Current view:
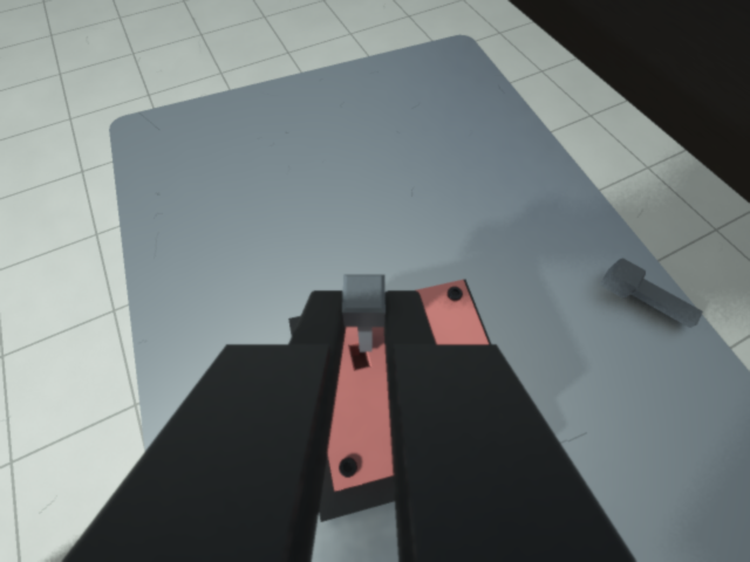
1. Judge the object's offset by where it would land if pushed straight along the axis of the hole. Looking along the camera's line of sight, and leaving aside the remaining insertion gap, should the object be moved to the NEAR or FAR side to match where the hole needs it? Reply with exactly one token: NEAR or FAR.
NEAR
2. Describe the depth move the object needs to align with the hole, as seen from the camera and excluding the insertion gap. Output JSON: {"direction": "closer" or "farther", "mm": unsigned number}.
{"direction": "closer", "mm": 4.8}
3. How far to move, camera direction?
4.8 mm toward the camera.
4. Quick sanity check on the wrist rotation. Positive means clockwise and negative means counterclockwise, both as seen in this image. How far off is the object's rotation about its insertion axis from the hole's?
14°
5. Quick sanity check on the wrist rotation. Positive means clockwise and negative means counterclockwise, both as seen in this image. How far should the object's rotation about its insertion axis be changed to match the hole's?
-14°
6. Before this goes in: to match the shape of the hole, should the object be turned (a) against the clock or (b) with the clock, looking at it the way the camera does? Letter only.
a
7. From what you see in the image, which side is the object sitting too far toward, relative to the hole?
The right
